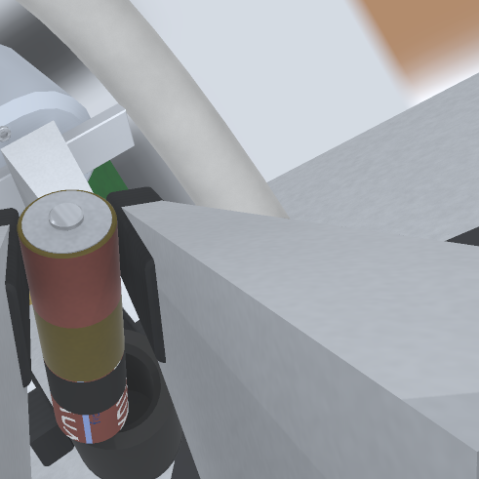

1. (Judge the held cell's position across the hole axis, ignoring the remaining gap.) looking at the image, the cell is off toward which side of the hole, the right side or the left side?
the left side

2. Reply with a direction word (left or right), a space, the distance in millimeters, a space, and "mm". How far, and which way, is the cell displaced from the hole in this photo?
left 6 mm

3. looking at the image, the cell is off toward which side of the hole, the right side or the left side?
the left side

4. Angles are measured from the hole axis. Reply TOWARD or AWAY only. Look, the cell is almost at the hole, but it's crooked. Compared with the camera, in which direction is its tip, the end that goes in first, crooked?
TOWARD

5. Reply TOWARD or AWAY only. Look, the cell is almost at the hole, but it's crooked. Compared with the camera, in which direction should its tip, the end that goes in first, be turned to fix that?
AWAY

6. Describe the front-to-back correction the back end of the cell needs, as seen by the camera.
Leaning toward the camera

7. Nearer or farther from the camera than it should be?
nearer

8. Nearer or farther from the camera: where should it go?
farther

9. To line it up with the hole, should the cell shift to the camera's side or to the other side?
the other side

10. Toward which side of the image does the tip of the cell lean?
Left
